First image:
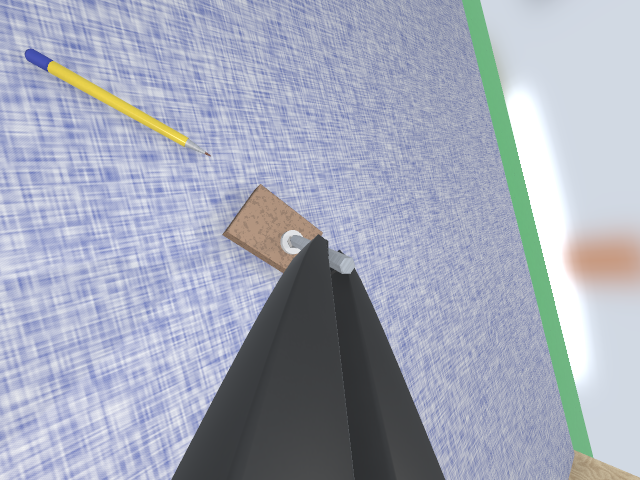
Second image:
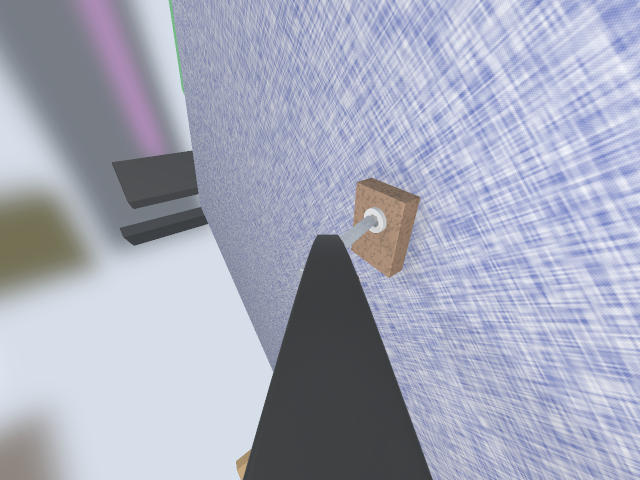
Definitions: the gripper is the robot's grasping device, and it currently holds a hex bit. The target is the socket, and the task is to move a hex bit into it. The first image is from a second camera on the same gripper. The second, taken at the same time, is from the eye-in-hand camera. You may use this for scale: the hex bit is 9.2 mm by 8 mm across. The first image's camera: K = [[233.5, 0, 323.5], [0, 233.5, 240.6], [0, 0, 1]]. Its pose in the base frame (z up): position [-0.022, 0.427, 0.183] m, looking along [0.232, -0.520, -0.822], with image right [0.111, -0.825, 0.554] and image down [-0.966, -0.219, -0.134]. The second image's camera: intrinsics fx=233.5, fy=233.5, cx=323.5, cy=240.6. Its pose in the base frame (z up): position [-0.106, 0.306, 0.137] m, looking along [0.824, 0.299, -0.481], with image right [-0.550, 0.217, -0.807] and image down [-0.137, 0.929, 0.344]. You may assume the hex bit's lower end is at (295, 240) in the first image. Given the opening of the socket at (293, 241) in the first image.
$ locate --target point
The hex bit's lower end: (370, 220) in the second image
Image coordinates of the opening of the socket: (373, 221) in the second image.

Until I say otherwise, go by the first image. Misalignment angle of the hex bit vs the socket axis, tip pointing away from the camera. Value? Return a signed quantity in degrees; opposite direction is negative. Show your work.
Tip at (295, 240)
50 mm back along its center line: (323, 254)
If it were straight, that would be at (332, 228)
The difference has a component of 13.7 px toward the camera
At about 1.37 px/mm, that's 13.7 / 1.37 = 10.0 mm
Its back end leans asin(10.0 / 50) = 12° that way, so its tip points away from the camera
=> 12
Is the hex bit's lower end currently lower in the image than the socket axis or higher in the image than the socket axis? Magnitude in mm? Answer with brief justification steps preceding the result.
Tip at (295, 240), socket at (293, 241)
Gap along the axis ≈ 1.4 mm
Pushed straight in, it lands at (294, 240)
Its miss has a component of 1.4 px up in the image
Scale that way ≈ 1.28 px/mm
Offset = 1.4 / 1.28 = 1.1 mm
=> higher, 1.1 mm
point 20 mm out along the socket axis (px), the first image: (306, 238)
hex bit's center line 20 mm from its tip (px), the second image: (357, 231)
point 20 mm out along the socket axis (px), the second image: (352, 229)
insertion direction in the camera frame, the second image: [0.81, -0.34, 0.48]
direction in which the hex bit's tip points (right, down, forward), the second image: [0.58, -0.42, 0.70]
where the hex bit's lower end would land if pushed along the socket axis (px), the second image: (371, 220)
